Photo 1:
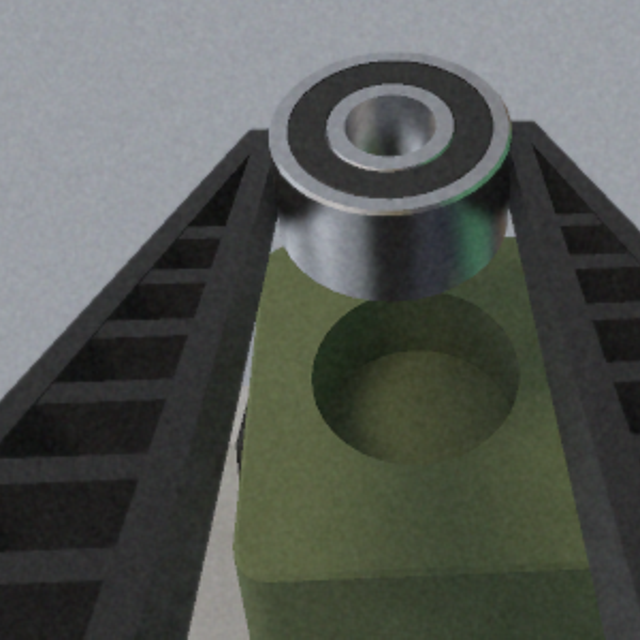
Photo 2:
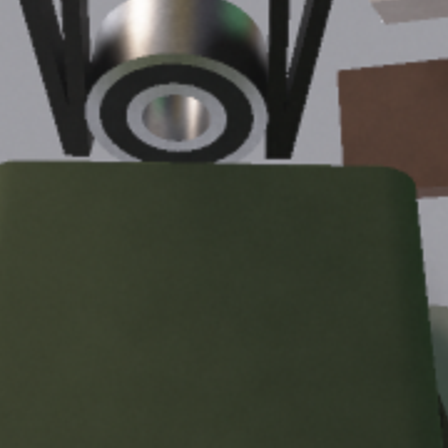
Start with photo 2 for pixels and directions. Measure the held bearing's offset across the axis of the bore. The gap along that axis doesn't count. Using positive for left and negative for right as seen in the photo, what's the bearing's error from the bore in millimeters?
+1.6 mm

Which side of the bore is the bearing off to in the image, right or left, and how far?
Left, 1.6 mm
